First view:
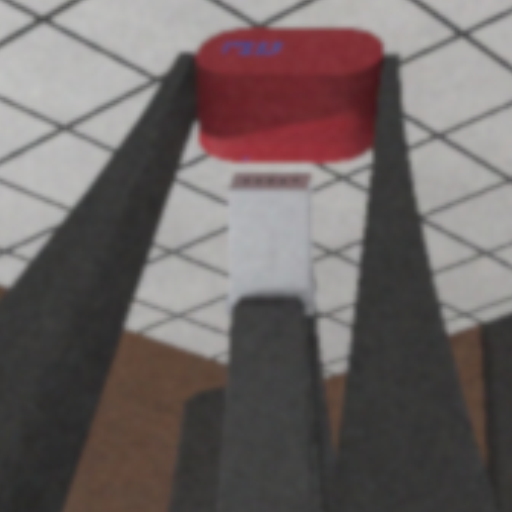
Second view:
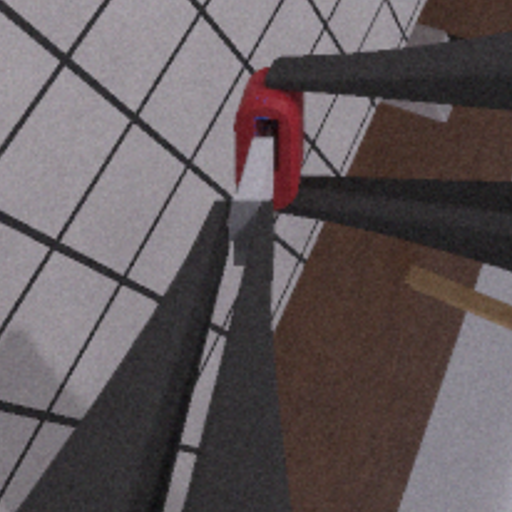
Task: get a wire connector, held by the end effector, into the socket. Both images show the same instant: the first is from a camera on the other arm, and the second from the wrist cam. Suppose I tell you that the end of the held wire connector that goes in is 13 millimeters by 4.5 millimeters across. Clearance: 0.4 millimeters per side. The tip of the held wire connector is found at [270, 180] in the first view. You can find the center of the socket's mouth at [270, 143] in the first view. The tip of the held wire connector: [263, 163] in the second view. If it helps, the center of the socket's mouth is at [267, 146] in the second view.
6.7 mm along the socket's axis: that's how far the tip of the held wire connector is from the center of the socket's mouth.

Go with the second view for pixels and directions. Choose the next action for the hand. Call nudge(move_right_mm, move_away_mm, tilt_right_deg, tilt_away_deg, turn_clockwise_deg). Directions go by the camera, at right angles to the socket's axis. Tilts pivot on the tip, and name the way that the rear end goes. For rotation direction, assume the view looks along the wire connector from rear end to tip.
nudge(0.0, 0.0, 0, 0, 0)
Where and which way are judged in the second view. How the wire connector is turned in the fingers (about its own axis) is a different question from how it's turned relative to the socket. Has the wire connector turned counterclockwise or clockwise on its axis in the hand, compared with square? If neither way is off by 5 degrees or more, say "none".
none
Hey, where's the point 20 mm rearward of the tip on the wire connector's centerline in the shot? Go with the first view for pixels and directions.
[272, 288]
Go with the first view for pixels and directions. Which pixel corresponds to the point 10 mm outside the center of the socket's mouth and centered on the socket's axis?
[270, 198]
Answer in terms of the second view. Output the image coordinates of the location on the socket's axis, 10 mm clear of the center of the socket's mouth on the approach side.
[261, 172]
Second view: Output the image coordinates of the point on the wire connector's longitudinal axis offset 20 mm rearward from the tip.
[248, 223]
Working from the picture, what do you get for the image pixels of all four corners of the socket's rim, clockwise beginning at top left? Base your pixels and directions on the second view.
[255, 118], [279, 118], [279, 172], [256, 172]
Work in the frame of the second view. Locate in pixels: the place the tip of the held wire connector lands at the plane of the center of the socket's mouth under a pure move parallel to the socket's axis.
[267, 146]
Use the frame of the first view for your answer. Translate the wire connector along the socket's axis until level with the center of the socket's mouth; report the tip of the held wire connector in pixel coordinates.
[270, 143]
